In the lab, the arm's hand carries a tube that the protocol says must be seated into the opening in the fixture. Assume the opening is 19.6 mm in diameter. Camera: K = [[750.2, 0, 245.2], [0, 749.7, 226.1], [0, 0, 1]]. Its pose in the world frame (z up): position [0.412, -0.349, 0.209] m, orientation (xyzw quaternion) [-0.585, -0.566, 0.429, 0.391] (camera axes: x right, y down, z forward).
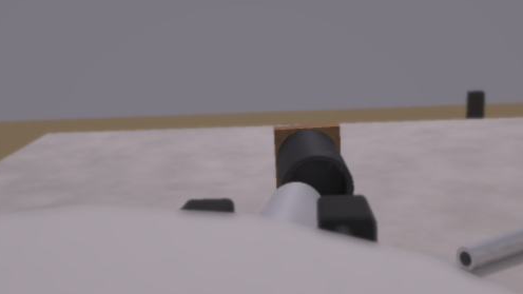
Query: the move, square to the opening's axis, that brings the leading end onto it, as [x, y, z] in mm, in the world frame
[-0.1, 8.6, 0.3]

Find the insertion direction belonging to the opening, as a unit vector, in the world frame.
[-1.00, -0.01, 0.00]

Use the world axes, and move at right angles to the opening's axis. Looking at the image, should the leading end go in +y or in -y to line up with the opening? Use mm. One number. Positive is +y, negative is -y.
8.6

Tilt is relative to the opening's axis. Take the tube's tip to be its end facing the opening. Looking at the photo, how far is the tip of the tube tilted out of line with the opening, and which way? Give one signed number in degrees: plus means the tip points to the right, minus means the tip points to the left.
4°

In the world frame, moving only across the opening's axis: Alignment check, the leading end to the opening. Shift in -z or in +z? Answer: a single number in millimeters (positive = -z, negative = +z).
-0.3

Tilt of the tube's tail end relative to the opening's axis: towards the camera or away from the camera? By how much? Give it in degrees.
11° towards
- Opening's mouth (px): (317, 190)
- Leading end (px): (295, 210)
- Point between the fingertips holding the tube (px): (277, 254)
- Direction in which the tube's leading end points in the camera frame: [0.12, -0.17, 0.98]
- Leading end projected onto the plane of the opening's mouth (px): (292, 192)
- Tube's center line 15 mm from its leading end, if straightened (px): (299, 225)
